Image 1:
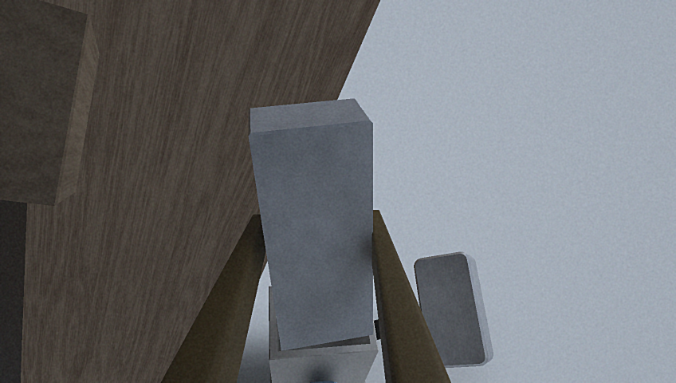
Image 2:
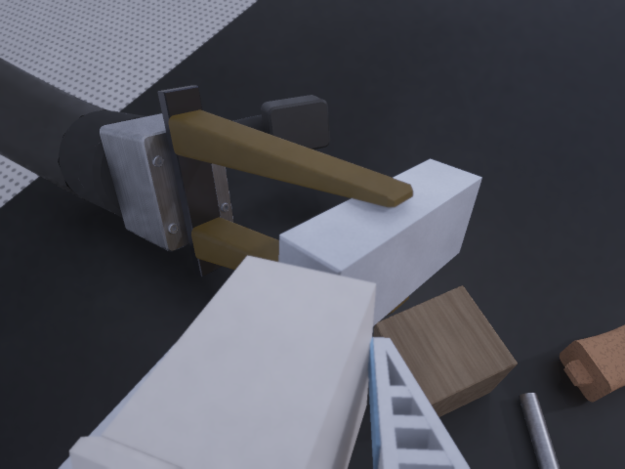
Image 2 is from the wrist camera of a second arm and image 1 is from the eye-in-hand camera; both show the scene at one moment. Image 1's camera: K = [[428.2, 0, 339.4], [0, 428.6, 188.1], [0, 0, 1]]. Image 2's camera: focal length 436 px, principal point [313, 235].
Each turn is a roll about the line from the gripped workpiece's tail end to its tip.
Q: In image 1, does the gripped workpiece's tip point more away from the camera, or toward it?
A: away
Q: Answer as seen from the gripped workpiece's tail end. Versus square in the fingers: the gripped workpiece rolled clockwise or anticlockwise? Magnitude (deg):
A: anticlockwise, 10°
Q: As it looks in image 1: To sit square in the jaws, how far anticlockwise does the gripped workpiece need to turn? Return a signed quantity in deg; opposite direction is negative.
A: -10
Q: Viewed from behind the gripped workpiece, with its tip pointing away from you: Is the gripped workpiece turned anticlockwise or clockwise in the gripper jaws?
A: anticlockwise
